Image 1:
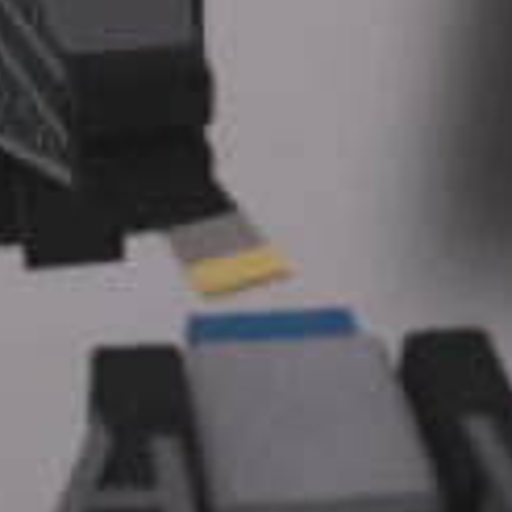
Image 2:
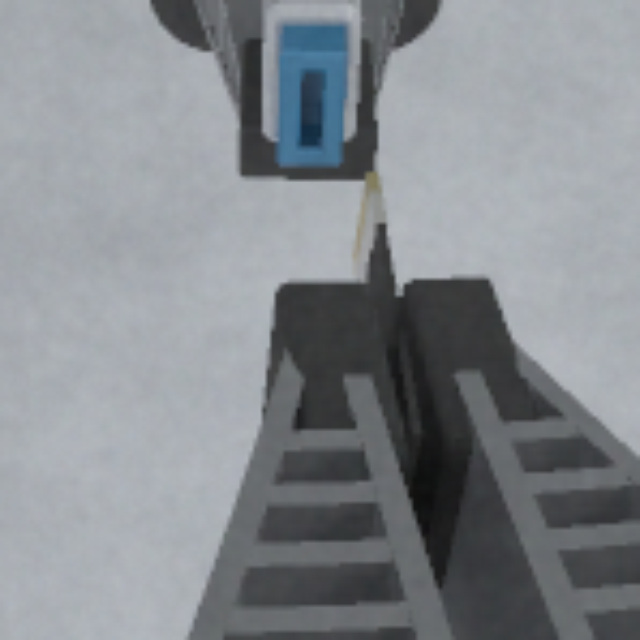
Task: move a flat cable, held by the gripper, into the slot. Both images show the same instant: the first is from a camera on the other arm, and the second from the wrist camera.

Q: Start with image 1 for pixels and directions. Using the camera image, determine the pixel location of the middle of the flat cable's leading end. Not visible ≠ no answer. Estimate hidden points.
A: [246, 284]
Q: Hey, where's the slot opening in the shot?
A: [266, 339]
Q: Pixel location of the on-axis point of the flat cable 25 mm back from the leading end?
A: [145, 147]
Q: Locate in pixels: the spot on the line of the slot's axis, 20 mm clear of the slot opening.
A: [227, 200]
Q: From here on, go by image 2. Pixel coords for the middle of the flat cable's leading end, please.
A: [365, 214]
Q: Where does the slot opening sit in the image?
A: [311, 111]
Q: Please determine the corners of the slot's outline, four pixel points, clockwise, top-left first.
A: [302, 71], [324, 71], [320, 150], [299, 150]
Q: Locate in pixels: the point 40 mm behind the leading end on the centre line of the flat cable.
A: [405, 479]
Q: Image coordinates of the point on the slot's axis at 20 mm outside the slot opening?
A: [313, 255]
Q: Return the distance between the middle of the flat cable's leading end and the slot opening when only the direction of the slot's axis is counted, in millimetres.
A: 13.5 mm
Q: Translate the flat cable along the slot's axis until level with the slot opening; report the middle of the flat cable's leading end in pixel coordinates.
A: [360, 120]
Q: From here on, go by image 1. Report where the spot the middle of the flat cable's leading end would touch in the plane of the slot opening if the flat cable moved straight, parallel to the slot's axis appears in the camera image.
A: [273, 383]
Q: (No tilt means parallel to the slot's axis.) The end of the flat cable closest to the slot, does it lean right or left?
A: It leans right.
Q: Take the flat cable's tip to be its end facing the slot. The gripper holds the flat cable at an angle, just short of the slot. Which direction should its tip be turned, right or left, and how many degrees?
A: Left, 13 degrees
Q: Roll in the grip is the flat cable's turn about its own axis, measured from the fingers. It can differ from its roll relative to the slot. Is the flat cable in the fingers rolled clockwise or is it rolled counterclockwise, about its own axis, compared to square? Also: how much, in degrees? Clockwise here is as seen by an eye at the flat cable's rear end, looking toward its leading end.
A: Clockwise, 4°
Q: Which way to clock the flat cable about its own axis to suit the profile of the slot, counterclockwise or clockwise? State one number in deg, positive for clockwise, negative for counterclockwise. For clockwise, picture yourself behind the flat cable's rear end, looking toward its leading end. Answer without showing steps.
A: -6
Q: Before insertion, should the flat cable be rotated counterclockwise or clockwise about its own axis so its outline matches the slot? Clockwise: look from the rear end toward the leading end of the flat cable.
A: Counterclockwise
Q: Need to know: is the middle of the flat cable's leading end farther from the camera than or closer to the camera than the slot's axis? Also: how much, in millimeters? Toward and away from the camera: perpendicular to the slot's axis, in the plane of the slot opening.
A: Farther, 4.4 mm
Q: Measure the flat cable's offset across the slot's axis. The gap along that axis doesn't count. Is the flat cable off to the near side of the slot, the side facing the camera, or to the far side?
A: far
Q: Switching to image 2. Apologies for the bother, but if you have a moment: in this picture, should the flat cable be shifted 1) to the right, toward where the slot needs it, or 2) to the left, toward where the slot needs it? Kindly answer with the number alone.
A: 2
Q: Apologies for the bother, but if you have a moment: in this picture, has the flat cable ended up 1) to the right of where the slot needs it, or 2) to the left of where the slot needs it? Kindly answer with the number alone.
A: 1
